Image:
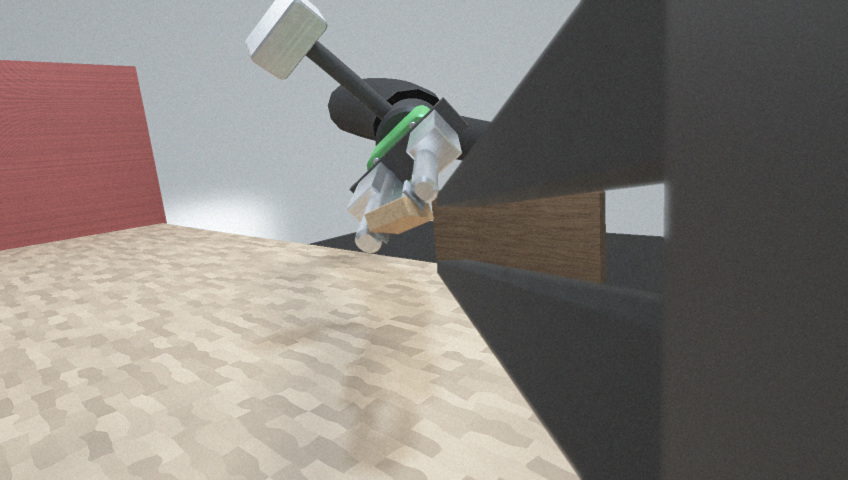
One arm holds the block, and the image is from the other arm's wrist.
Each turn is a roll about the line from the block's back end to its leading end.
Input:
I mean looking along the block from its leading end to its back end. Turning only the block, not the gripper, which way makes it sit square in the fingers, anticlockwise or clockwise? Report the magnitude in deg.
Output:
18° anticlockwise
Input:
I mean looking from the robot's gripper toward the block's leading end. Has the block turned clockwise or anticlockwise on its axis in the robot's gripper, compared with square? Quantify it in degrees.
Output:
18° anticlockwise
